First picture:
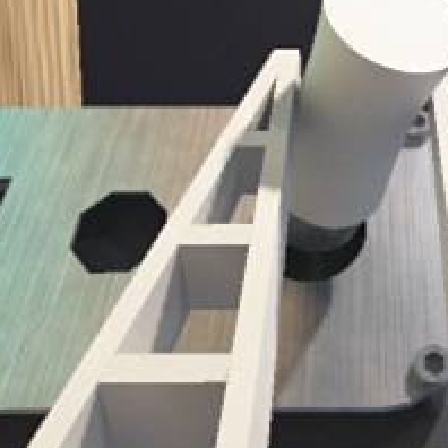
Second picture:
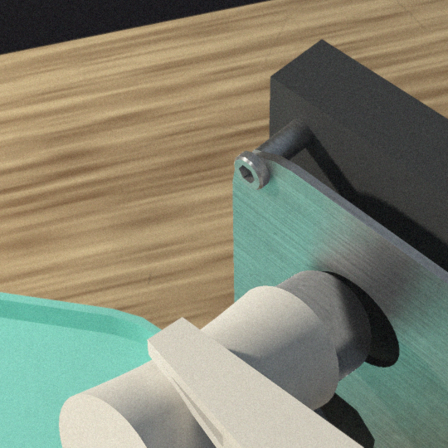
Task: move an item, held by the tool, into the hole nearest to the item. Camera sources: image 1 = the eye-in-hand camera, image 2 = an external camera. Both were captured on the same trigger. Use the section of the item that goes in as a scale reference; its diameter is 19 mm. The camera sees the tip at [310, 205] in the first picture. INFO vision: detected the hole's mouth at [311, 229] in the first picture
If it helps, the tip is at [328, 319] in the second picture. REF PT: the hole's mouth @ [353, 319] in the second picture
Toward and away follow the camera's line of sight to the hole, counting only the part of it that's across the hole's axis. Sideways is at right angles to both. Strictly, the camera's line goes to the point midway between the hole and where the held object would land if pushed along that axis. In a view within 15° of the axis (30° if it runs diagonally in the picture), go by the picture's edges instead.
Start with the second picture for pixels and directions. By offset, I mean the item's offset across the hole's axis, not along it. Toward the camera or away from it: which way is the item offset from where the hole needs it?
Away

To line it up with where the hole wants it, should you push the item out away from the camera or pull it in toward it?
Pull in

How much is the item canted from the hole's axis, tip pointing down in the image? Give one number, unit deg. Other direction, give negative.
6

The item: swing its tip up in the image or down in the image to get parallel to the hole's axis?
up

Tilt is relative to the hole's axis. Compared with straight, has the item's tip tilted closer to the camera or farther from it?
Farther from the camera.

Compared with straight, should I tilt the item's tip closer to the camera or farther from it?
Closer to the camera.
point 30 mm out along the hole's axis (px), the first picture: [304, 122]
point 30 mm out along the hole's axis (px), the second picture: [228, 430]
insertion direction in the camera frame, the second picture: [0.73, -0.55, 0.40]
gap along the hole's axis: 0.003 m
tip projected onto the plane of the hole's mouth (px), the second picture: [339, 310]
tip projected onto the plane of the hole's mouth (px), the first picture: [310, 214]

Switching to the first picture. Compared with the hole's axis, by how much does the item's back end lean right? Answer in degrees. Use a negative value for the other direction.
17
